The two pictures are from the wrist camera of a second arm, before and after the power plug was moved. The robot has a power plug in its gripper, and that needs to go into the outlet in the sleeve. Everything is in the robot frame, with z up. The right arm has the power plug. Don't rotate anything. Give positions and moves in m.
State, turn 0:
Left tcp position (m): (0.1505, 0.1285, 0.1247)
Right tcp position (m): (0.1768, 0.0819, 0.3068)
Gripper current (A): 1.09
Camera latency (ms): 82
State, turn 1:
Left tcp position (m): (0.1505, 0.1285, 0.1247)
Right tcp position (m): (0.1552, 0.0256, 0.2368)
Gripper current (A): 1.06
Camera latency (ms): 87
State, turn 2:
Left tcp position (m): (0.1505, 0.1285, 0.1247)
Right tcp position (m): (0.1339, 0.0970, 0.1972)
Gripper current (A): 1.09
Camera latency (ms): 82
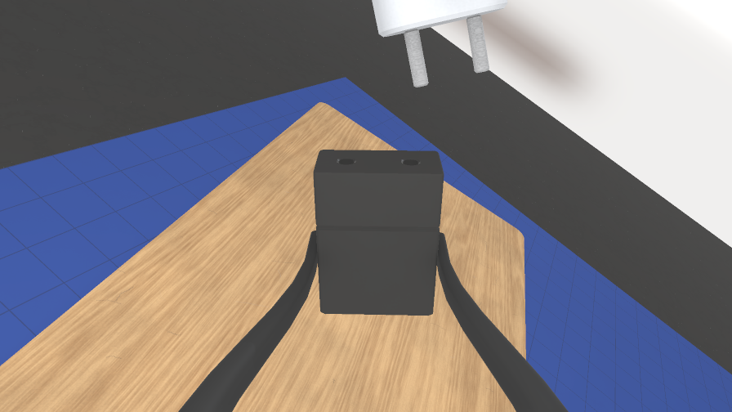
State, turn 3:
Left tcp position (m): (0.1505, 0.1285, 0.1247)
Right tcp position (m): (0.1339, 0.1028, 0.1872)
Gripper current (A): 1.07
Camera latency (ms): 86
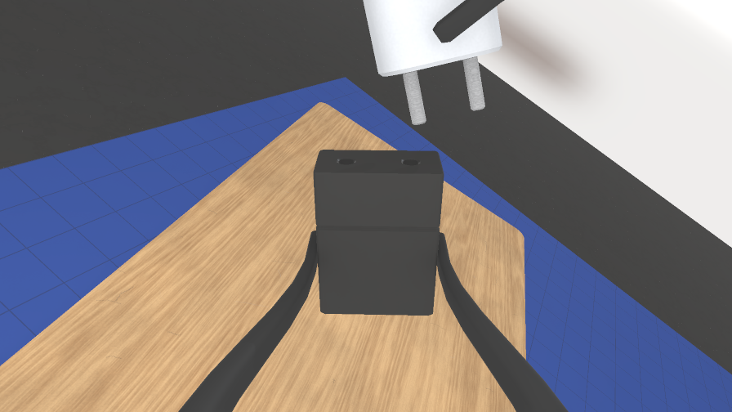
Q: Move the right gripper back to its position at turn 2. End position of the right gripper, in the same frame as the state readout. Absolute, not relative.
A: (0.1339, 0.0970, 0.1972)
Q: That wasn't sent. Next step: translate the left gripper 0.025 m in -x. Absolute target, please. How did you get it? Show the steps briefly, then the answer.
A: Now at (0.1505, 0.1285, 0.1247)
Move by (-0.0250, 0.0000, 0.0000)
x: 0.1505 - 0.0250 = 0.1255
y: 0.1285 + 0.0000 = 0.1285
z: 0.1247 + 0.0000 = 0.1247
Final answer: (0.1255, 0.1285, 0.1247)
